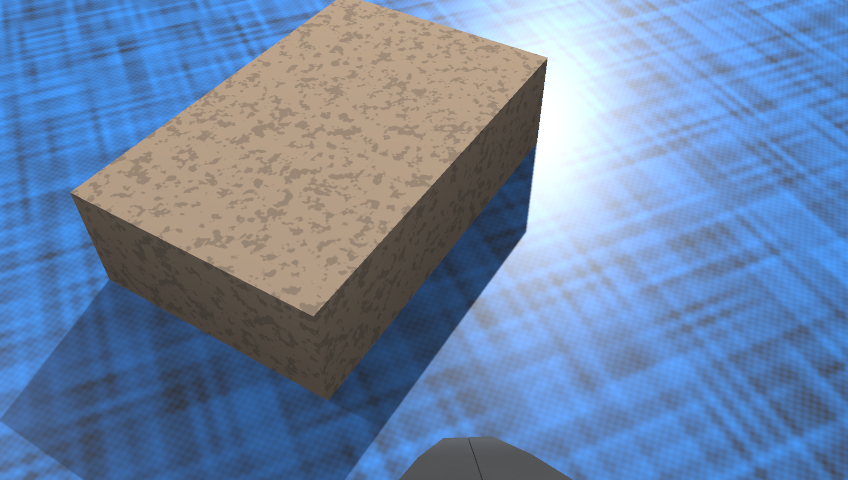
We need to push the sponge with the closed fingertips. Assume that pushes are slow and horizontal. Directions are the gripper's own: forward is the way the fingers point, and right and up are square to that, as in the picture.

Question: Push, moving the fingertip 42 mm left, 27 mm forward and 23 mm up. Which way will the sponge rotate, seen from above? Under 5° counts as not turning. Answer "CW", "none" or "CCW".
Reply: CW

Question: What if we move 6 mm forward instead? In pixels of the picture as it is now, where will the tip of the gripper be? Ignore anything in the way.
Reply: (465, 446)

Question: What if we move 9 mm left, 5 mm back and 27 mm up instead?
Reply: (418, 328)

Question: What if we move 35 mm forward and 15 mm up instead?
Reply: (454, 340)

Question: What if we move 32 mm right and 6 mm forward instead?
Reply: (626, 441)

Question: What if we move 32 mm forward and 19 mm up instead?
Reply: (455, 325)
